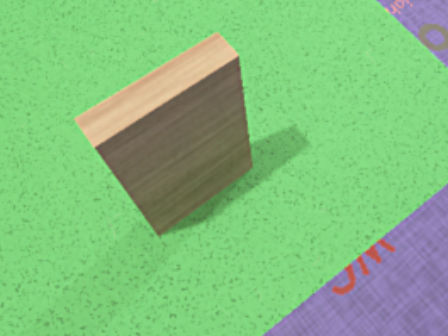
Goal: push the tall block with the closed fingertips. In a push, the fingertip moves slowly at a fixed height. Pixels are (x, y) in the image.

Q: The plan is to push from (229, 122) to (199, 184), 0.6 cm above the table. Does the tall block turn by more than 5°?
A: Yes.
